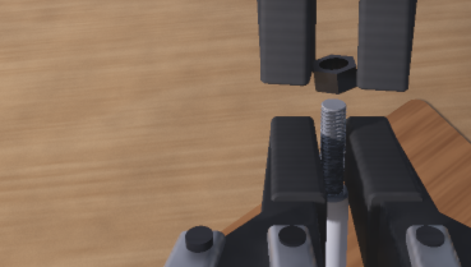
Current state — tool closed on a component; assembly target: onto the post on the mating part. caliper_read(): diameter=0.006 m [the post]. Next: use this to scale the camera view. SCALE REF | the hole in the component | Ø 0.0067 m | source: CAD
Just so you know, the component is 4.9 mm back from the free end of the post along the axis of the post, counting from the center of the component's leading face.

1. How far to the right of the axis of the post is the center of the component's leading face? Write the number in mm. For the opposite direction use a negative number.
0
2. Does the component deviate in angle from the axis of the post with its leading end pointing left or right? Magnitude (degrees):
7° right
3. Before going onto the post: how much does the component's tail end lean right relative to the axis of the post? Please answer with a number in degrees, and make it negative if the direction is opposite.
-7
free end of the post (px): x=333, y=104
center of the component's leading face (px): x=335, y=84
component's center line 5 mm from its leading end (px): x=333, y=64
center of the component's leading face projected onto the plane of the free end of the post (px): x=335, y=103
